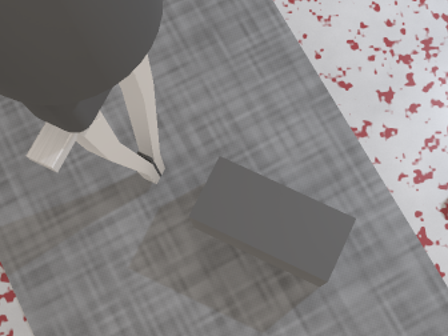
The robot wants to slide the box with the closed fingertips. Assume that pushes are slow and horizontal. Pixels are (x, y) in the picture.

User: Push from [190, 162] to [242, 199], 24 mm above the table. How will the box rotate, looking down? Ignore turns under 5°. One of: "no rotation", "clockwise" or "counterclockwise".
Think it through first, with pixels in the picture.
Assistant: In the picture, it goes mostly right.
The center of mass is at [271, 223].
The push's line passes through the center of mass.
Pushing right, through the center of mass, slides it with almost no turn.
Answer: no rotation
